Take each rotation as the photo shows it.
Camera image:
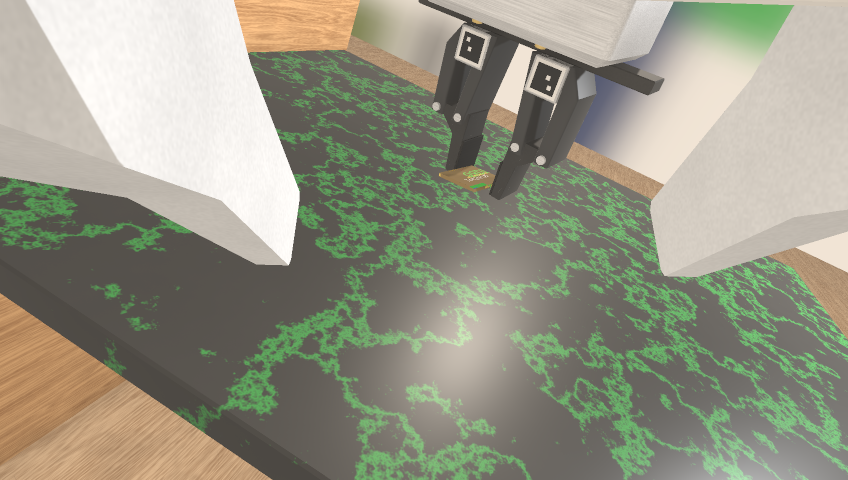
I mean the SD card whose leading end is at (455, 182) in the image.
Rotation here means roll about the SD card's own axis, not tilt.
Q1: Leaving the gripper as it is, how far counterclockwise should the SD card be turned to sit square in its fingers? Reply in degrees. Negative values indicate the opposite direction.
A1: -7.1
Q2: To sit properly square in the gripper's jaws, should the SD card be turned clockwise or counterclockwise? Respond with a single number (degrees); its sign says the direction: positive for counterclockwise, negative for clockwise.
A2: -7.1
